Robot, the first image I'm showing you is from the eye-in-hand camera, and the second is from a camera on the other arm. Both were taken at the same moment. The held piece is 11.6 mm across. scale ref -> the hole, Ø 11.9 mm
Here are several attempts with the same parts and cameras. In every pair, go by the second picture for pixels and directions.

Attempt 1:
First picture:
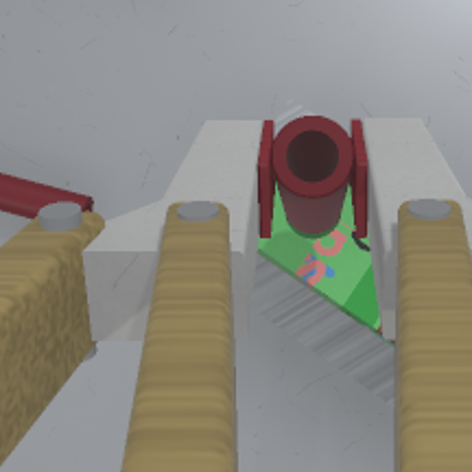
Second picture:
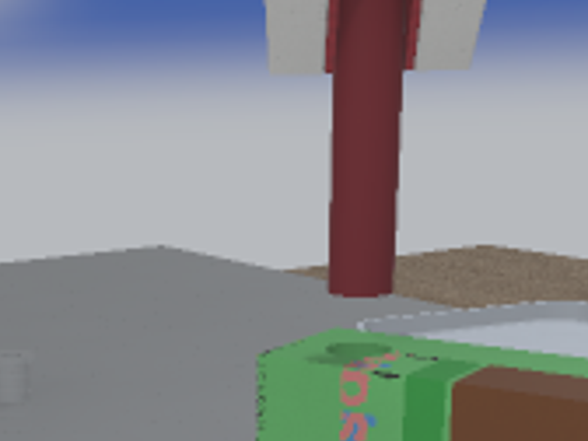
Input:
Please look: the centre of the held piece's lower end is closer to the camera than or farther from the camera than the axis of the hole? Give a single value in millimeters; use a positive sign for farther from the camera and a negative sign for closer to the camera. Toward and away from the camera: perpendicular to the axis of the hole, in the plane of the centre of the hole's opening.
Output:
0.0
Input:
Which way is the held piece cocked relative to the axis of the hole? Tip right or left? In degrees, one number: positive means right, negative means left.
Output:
0

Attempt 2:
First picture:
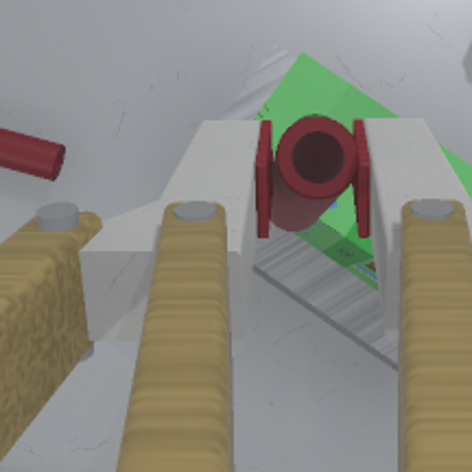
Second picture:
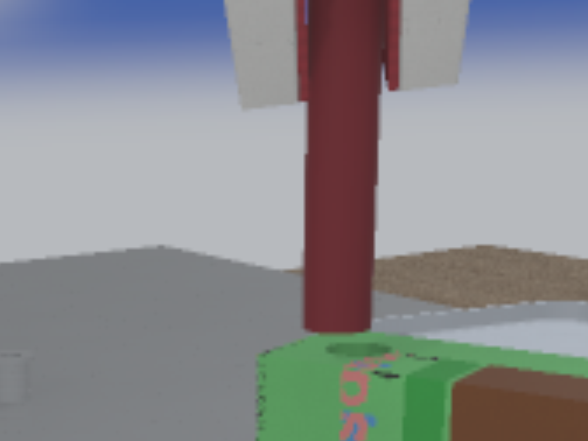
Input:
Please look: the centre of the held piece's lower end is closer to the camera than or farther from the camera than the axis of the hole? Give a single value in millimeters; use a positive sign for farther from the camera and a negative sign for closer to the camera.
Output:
-13.9
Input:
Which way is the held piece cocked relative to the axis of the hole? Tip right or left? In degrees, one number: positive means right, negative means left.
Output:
0

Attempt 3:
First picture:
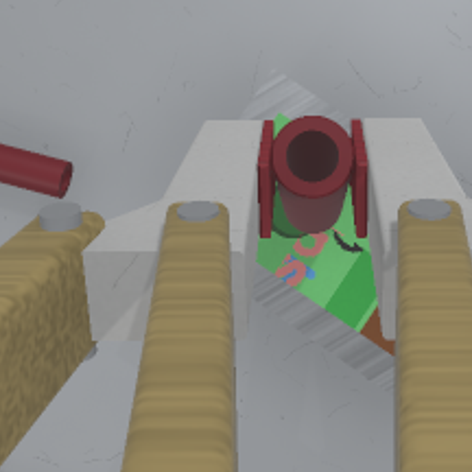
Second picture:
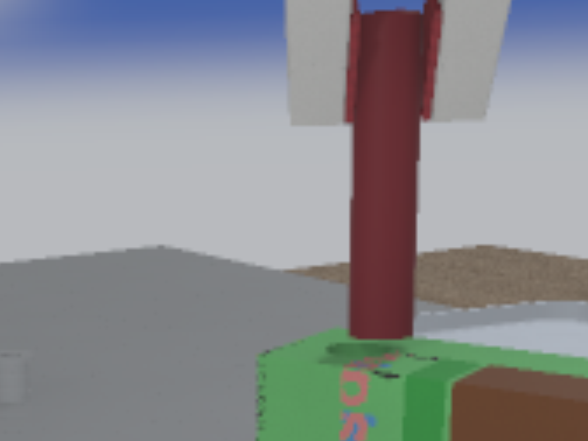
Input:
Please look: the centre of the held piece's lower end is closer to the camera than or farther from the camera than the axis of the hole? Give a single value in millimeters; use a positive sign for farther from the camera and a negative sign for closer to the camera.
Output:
1.3
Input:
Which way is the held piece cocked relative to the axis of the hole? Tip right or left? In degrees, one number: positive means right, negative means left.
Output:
1

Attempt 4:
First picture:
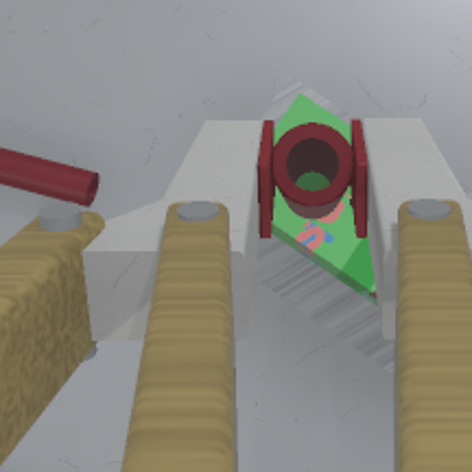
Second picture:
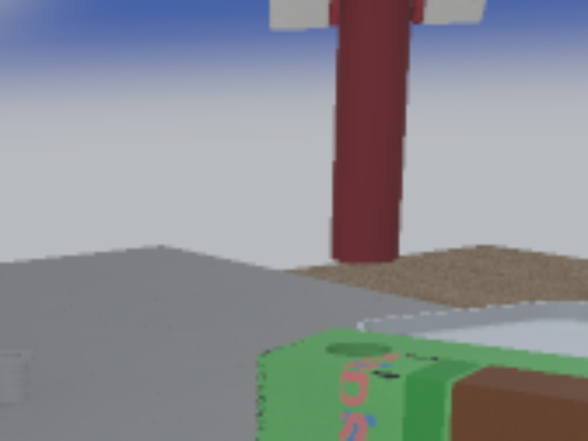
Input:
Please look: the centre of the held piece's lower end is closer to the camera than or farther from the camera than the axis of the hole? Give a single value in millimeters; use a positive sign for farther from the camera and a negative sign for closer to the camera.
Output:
-4.5
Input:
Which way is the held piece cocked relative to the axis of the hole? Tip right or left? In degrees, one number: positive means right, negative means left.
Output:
0
